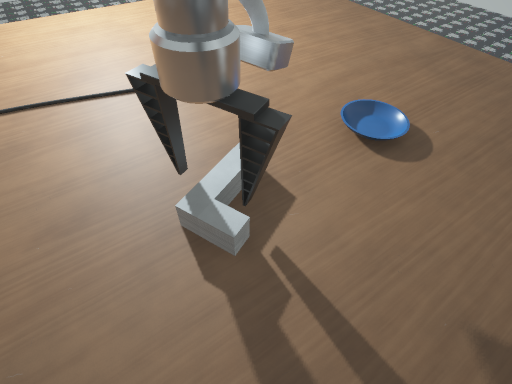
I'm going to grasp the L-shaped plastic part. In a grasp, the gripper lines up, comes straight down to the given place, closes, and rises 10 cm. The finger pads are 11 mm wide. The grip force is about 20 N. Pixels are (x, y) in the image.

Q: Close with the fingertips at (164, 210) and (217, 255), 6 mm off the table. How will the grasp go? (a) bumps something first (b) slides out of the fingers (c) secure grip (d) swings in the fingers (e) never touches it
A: b
